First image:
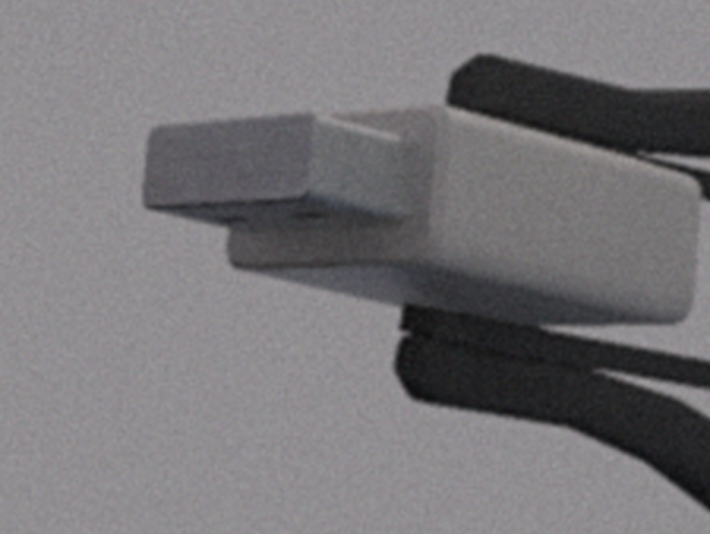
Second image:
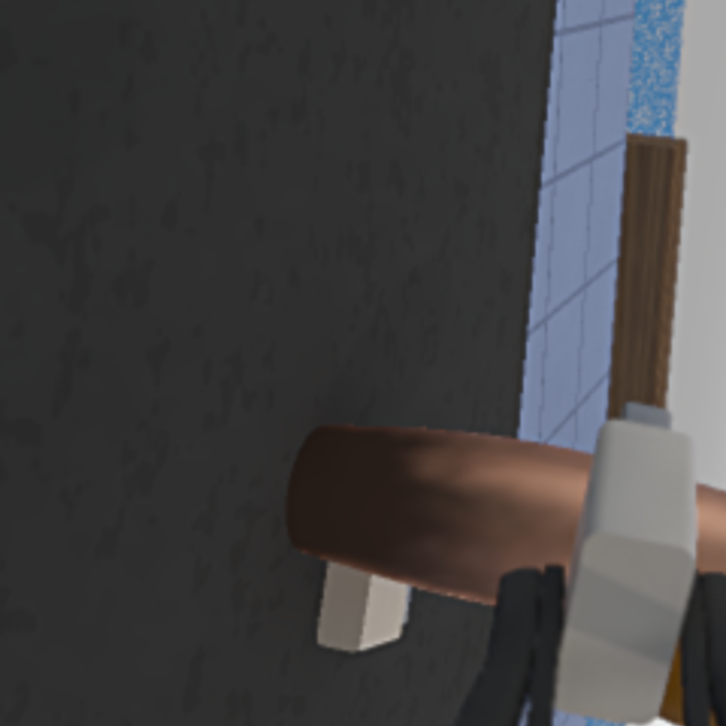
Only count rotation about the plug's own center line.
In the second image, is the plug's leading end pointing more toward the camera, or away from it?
Away

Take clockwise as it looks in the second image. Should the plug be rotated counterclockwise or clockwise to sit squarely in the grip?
Counterclockwise

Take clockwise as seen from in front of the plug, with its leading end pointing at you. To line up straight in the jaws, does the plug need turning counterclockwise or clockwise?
Clockwise

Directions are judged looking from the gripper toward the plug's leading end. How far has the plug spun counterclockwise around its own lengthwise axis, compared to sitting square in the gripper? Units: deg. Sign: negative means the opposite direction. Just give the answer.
-10
